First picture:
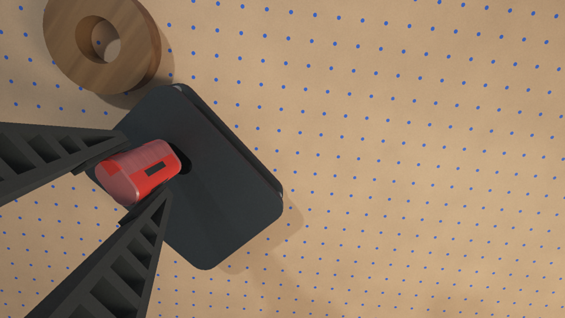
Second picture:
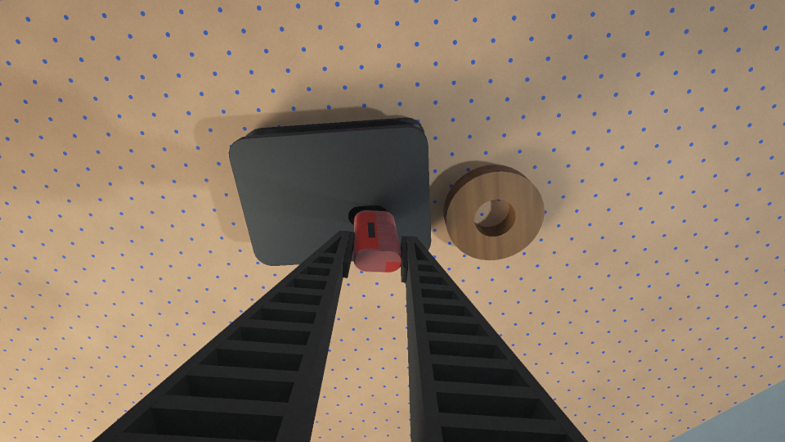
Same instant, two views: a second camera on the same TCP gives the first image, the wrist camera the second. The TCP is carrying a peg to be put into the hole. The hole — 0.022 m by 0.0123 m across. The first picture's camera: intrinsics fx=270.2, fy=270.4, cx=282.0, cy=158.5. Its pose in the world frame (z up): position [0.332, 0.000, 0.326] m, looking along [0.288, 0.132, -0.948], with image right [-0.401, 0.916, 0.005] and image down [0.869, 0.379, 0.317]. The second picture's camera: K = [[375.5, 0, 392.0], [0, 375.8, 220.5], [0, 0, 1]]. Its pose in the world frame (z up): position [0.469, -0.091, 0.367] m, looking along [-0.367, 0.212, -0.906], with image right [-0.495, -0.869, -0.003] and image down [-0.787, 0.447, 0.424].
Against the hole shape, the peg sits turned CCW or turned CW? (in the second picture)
CW
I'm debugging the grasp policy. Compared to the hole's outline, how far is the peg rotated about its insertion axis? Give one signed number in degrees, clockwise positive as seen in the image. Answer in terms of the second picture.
9.2°
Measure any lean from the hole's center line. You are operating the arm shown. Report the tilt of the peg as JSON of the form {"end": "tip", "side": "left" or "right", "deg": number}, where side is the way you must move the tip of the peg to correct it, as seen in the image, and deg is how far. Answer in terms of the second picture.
{"end": "tip", "side": "right", "deg": 4.9}
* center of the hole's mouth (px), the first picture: (175, 158)
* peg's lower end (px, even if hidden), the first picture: (166, 157)
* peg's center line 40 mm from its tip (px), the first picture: (120, 181)
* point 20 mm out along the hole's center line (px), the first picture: (160, 171)
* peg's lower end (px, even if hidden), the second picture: (374, 220)
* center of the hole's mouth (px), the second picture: (367, 216)
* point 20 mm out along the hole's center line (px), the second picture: (365, 232)
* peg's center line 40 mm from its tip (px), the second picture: (378, 258)
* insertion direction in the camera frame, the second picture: [0.00, -0.42, 0.91]
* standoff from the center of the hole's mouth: 6 mm
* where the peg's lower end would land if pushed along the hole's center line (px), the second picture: (374, 215)
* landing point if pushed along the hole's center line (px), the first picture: (170, 153)
